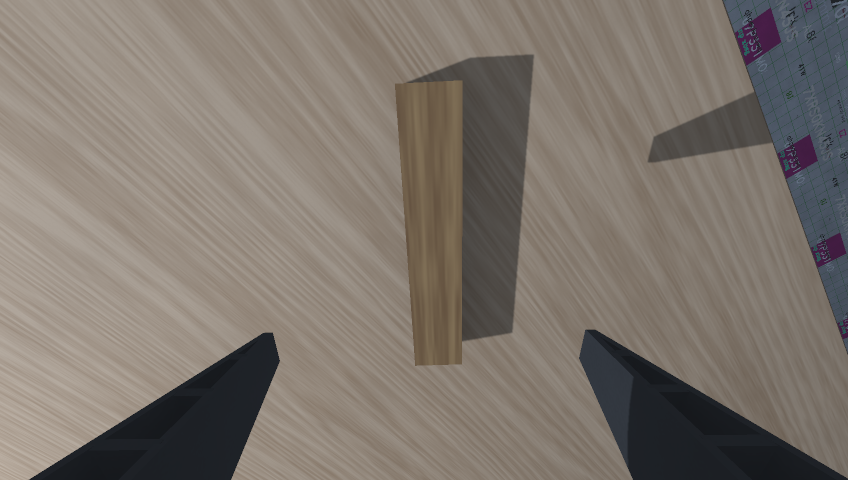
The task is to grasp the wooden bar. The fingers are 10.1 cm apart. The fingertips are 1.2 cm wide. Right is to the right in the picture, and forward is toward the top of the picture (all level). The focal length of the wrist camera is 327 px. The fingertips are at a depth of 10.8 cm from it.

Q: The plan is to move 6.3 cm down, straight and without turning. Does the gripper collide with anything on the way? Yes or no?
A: No

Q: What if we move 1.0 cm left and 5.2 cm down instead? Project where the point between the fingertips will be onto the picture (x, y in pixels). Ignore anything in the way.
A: (406, 269)

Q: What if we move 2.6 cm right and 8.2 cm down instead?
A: (473, 244)

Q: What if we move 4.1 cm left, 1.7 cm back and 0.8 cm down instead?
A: (318, 366)

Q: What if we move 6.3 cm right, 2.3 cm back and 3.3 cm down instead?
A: (566, 335)
